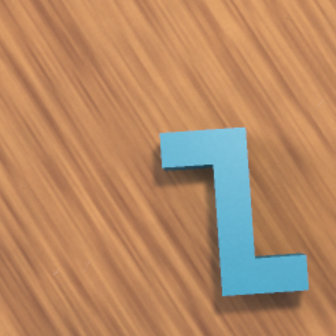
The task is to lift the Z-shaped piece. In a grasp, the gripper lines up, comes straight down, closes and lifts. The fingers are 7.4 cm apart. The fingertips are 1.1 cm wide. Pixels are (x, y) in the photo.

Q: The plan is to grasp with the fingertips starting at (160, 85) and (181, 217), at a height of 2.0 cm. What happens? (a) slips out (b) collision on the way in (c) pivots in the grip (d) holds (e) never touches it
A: d
